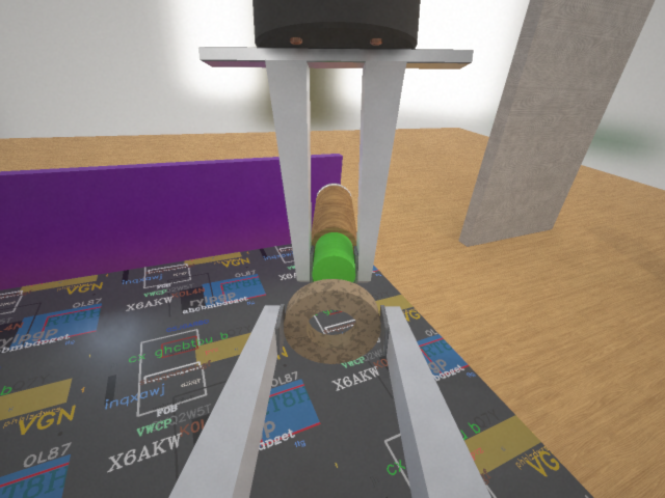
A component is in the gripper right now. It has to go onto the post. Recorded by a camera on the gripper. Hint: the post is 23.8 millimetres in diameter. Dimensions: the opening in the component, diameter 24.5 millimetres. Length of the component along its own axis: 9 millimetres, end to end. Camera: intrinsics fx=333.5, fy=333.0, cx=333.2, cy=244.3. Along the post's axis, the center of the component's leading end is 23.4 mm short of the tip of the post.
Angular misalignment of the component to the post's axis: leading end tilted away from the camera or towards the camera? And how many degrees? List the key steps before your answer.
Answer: If it were straight, the component would be seen about 39° from end-on
It's seen about 41° from end-on
Its tail end leans 41 - 39 = 2° away from the camera, so its leading end points towards the camera
Final answer: towards, 2 deg
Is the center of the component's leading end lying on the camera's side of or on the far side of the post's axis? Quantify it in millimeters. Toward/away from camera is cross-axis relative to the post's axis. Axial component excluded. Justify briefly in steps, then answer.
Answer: Leading end at (332, 316), post at (333, 274)
Gap along the axis ≈ 23.4 mm
Pushed straight on, it lands at (332, 290)
Its miss has a component of 15.1 px away from the camera
Scale that way ≈ 1.52 px/mm
Offset = 15.1 / 1.52 = 9.9 mm
Final answer: far side, 9.9 mm
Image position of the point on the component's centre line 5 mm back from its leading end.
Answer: (332, 323)
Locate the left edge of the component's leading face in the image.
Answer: (285, 316)
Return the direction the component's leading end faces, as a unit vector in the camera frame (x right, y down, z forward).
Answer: [0.00, -0.49, 0.87]
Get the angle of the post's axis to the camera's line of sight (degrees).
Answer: 32 deg
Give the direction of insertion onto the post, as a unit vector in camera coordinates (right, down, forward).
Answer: [0.00, -0.45, 0.89]
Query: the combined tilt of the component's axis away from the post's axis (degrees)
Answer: 2 deg
